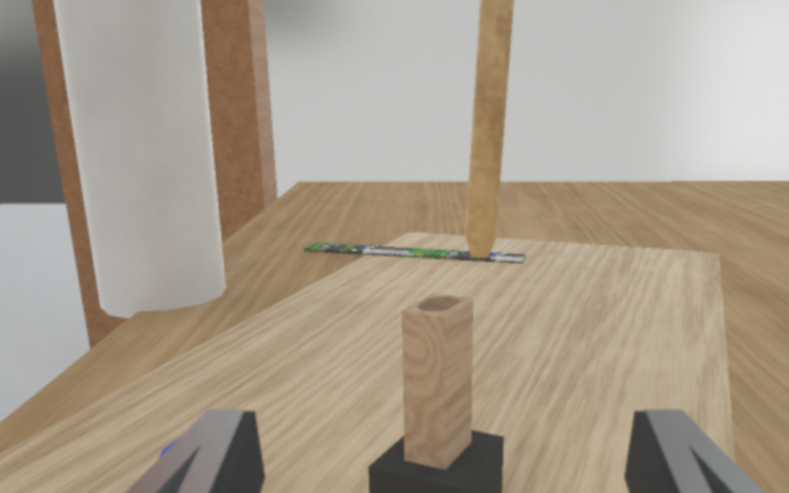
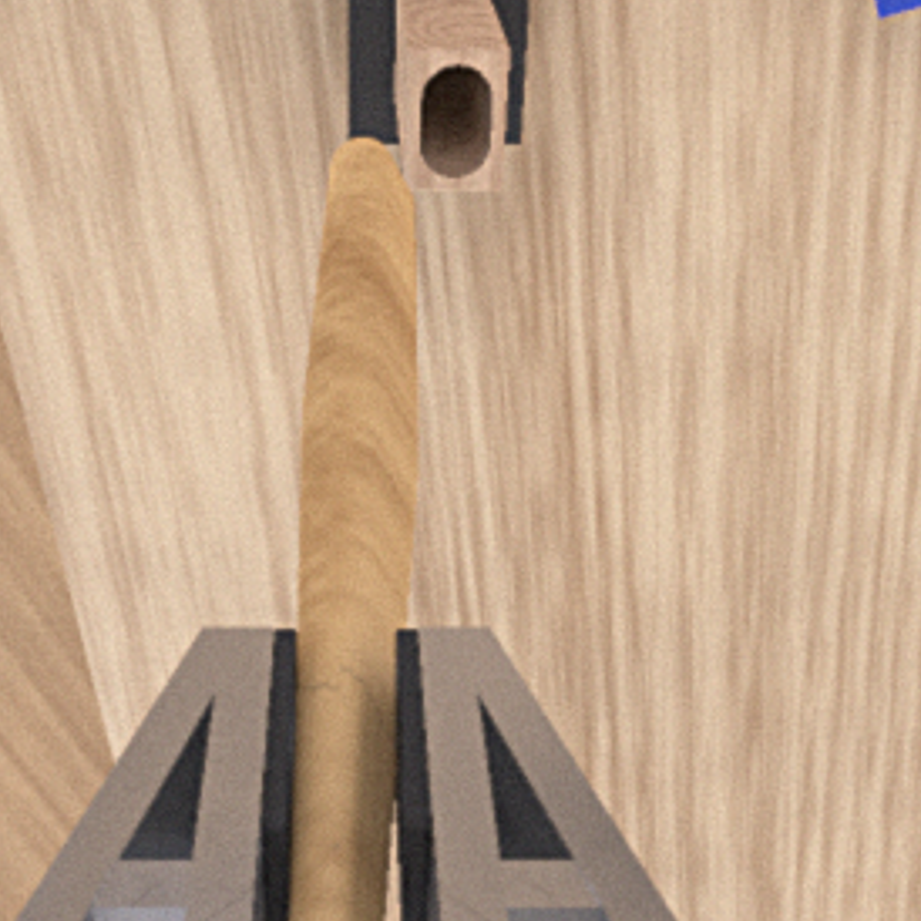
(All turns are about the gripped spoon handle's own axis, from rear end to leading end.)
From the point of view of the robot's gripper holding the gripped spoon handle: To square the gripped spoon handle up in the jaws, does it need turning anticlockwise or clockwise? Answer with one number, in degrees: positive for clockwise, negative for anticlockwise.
28

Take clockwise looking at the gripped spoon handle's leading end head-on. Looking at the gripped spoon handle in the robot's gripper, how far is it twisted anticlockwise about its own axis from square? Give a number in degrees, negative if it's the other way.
-28

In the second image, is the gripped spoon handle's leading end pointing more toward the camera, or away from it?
Away
